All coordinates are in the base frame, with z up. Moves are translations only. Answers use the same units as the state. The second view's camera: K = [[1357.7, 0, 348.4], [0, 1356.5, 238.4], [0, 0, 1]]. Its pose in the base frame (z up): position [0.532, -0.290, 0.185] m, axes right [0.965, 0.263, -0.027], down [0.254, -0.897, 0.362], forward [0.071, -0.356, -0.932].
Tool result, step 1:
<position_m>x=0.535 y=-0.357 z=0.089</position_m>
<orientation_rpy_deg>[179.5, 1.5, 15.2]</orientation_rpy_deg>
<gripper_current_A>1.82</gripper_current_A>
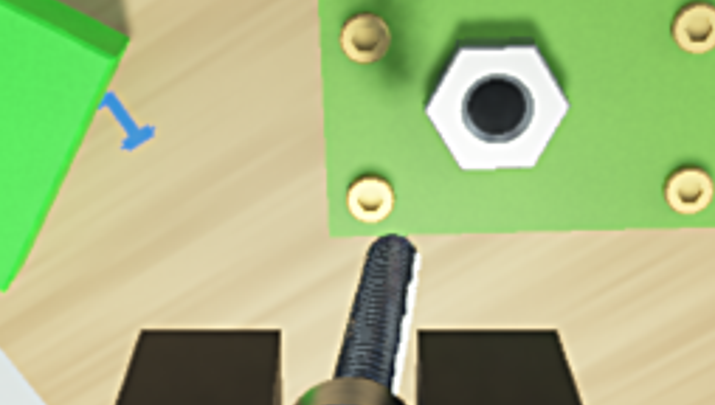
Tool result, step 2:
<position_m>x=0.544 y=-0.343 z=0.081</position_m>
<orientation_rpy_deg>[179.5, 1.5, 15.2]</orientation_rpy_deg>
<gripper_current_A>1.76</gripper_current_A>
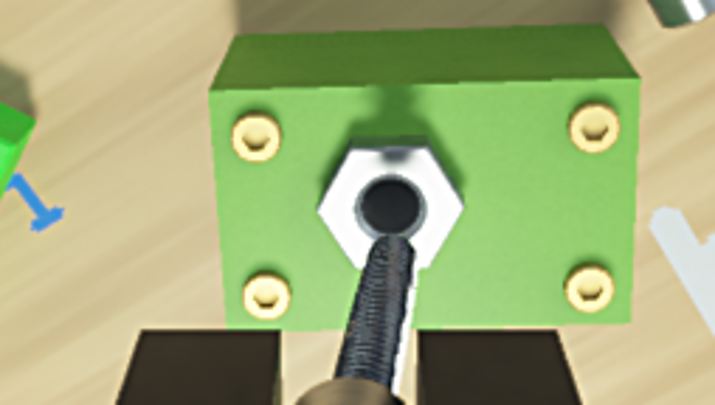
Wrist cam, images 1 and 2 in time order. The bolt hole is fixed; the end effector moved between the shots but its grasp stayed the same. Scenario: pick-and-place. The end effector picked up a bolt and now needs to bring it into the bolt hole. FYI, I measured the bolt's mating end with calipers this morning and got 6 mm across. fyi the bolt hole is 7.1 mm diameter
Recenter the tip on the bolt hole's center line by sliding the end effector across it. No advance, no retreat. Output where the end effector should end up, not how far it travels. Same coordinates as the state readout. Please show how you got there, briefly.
Now at x=0.544 y=-0.343 z=0.081
Move by x=0.000 y=0.001 z=0.000
x: 0.544 + 0.000 = 0.544
y: -0.343 + 0.001 = -0.342
z: 0.081 + 0.000 = 0.081
Answer: x=0.544 y=-0.342 z=0.081

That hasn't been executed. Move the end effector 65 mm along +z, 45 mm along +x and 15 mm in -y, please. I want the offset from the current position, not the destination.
x=0.045 y=-0.015 z=0.065

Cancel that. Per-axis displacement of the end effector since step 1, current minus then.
x=0.009 y=0.014 z=-0.008
